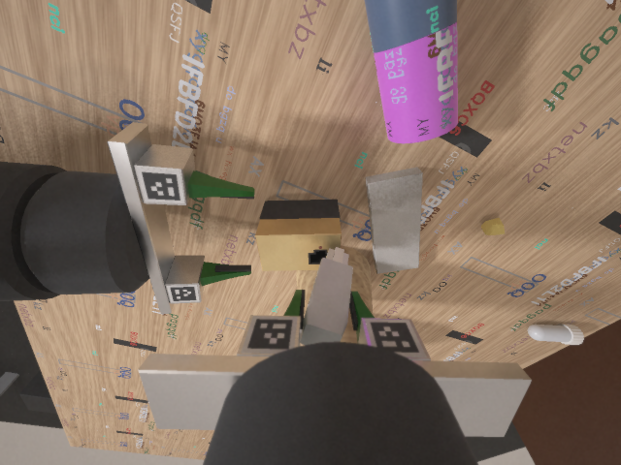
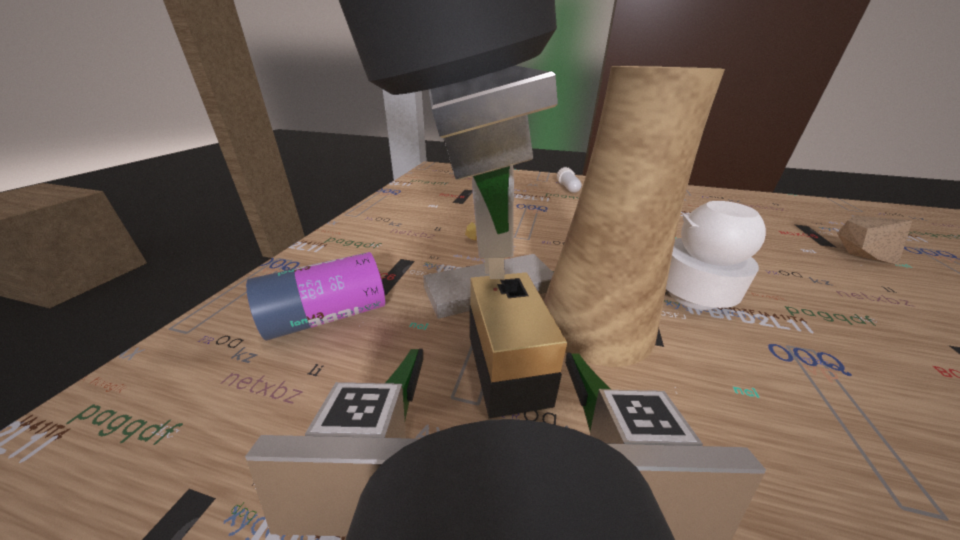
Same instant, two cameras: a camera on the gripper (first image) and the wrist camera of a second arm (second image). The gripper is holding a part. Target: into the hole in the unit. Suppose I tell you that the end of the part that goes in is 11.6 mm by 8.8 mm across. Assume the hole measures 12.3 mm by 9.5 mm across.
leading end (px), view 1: (337, 255)
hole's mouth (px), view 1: (320, 258)
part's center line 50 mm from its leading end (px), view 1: (323, 326)
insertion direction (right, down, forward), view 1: [0.00, -0.59, 0.81]
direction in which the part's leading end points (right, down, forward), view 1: [0.19, -0.48, 0.86]
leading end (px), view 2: (497, 270)
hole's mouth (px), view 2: (513, 287)
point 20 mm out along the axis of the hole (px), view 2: (517, 249)
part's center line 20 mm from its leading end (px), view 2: (495, 236)
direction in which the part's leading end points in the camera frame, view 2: [0.07, 0.71, 0.70]
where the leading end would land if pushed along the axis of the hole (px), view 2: (496, 277)
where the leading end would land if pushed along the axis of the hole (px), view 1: (337, 250)

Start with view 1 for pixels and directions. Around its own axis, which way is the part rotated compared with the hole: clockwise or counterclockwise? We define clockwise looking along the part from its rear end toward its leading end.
clockwise

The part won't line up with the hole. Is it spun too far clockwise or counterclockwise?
It's spun 14° too far clockwise.

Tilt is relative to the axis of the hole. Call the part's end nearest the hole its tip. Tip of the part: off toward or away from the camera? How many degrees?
Away, 8°

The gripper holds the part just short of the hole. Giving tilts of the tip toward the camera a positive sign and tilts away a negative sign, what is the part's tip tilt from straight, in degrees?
-8°

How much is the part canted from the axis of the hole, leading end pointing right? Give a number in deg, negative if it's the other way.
+11

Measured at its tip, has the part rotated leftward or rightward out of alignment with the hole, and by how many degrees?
Rightward, 11°

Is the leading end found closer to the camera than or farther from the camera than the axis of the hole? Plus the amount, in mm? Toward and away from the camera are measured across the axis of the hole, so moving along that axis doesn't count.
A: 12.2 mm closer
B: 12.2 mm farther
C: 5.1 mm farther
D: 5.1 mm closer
D

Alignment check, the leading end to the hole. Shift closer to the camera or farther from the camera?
farther

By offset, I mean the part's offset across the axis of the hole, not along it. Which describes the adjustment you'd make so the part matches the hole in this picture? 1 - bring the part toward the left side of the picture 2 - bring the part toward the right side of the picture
1

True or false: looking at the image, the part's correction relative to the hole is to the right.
False

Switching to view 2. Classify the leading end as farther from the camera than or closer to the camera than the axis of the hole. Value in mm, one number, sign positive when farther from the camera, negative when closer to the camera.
+7.5

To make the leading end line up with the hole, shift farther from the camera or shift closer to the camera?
closer

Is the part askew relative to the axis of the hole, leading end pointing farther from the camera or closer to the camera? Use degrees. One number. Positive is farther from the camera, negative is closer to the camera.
+13

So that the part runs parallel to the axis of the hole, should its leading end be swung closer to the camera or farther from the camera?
closer
